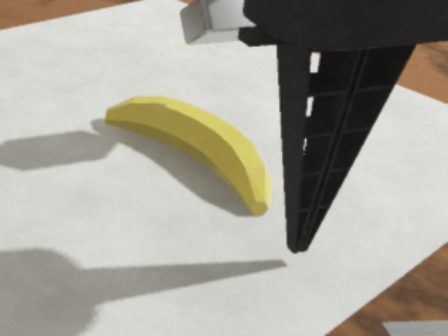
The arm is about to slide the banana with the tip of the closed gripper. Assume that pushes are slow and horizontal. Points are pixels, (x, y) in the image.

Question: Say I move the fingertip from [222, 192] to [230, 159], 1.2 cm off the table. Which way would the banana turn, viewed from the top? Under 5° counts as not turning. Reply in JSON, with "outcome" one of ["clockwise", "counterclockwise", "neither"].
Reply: {"outcome": "counterclockwise"}
